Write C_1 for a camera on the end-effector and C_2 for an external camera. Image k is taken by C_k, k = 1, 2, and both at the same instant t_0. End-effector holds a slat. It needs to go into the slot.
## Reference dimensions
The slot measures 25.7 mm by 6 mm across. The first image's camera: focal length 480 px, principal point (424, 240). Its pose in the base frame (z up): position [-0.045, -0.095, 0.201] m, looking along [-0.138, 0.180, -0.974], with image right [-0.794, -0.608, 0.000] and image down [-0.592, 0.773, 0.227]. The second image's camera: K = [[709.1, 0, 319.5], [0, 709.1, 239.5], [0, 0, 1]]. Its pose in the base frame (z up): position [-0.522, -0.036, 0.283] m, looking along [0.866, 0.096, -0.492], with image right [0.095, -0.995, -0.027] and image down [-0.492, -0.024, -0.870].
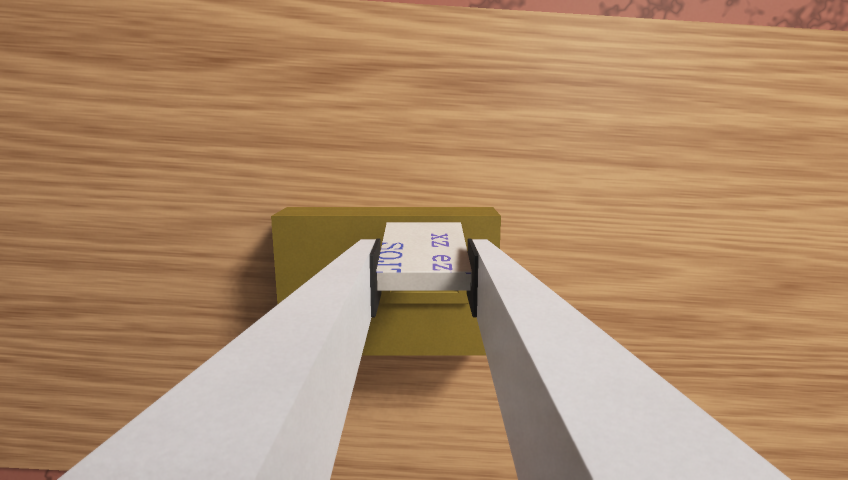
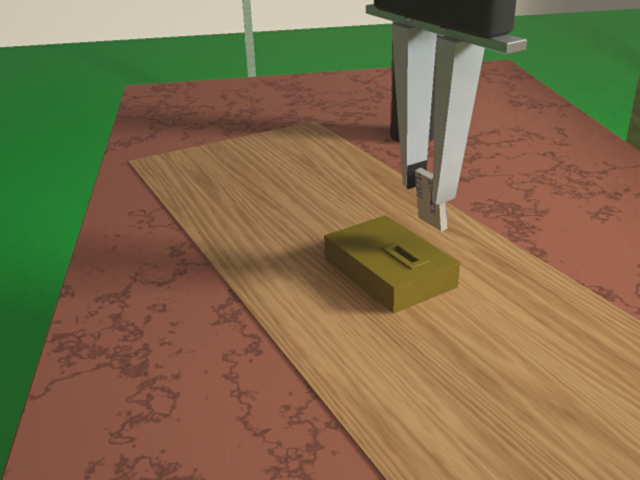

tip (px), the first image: (423, 230)
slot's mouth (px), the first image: (424, 284)
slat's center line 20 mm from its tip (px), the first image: (423, 252)
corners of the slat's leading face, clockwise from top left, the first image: (386, 222), (460, 222), (460, 237), (387, 237)
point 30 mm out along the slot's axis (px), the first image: (424, 313)
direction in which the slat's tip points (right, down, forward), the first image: [0.00, -0.36, 0.93]
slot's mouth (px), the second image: (404, 253)
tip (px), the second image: (432, 223)
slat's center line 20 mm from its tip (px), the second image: (431, 199)
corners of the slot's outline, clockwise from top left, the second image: (390, 247), (396, 244), (418, 259), (412, 262)
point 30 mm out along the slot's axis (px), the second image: (405, 216)
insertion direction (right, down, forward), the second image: [0.03, 0.87, 0.49]
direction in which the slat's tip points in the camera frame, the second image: [0.15, 0.82, 0.55]
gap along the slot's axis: 17 mm
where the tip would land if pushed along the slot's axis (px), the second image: (431, 243)
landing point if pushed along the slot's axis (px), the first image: (423, 220)
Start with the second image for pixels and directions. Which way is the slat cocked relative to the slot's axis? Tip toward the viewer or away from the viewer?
away
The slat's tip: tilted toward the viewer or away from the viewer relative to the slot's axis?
away
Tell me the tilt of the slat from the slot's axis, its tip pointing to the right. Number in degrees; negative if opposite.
6
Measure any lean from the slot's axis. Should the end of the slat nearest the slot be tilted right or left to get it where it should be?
left
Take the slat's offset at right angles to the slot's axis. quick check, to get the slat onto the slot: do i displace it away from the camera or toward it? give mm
toward the camera, 16 mm
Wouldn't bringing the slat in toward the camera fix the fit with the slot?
Yes
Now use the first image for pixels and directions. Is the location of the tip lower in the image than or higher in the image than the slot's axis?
higher
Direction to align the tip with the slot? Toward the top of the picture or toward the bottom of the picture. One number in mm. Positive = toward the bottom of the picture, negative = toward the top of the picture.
25
